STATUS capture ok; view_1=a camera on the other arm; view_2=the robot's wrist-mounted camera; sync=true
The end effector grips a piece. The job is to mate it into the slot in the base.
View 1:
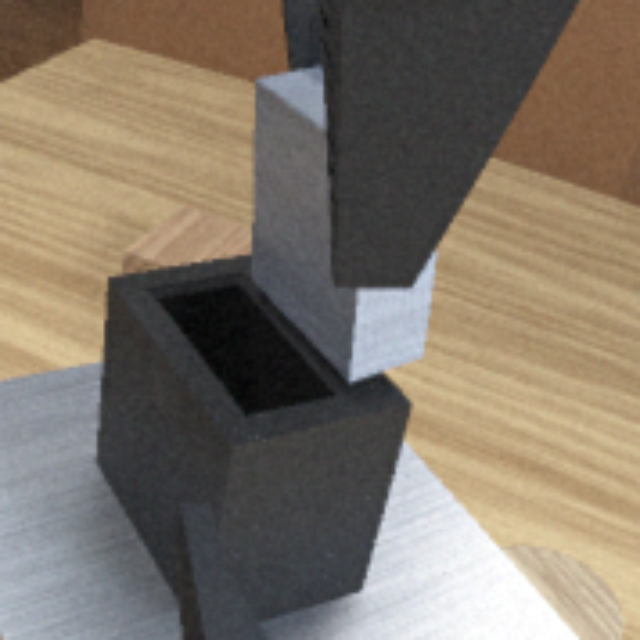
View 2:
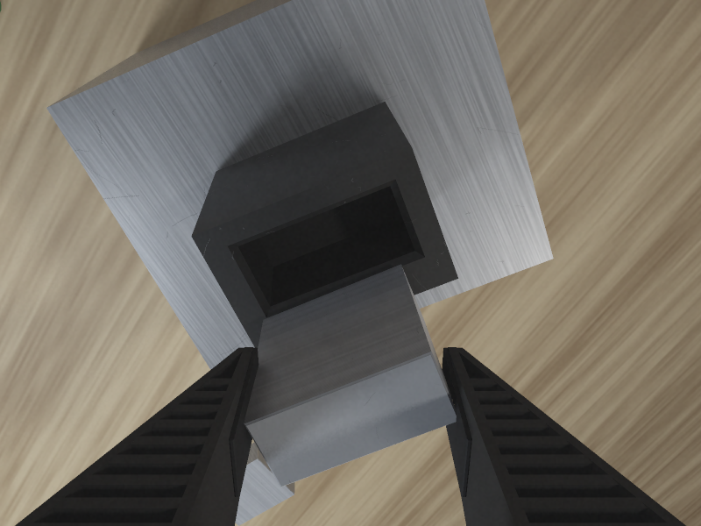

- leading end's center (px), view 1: (333, 318)
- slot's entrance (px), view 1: (244, 337)
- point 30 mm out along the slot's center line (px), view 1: (260, 215)
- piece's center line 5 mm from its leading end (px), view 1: (335, 299)
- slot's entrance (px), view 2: (328, 251)
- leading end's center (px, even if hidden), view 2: (343, 318)
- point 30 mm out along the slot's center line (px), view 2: (333, 306)
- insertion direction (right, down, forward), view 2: [-0.08, -0.45, 0.89]
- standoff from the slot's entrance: 0.003 m
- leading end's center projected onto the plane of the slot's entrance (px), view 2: (343, 312)
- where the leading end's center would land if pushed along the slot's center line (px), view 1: (331, 330)
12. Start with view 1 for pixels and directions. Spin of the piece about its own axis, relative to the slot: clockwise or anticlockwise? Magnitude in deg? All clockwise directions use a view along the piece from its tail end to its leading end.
1° anticlockwise
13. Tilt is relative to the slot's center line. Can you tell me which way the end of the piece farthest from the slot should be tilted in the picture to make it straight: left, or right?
Right
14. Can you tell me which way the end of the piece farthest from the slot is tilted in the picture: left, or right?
Left
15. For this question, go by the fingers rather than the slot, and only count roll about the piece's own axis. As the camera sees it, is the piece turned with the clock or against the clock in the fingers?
against
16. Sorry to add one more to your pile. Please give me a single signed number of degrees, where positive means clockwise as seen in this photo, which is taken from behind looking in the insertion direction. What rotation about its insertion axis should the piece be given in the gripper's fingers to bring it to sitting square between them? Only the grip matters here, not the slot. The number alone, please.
23
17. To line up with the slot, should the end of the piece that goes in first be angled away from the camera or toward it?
toward
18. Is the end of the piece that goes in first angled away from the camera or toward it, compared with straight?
away
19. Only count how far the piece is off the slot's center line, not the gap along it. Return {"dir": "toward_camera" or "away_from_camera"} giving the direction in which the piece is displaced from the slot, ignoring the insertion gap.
{"dir": "away_from_camera"}
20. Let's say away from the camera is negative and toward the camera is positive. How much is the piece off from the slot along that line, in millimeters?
-8 mm
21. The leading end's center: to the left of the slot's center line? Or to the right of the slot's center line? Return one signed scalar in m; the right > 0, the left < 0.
0.019
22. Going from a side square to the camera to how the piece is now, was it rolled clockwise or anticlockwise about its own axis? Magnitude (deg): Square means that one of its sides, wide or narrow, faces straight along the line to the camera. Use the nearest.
34° anticlockwise
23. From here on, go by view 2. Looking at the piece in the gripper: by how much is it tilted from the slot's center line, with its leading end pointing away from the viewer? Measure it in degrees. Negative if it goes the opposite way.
6
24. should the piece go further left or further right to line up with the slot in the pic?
further left
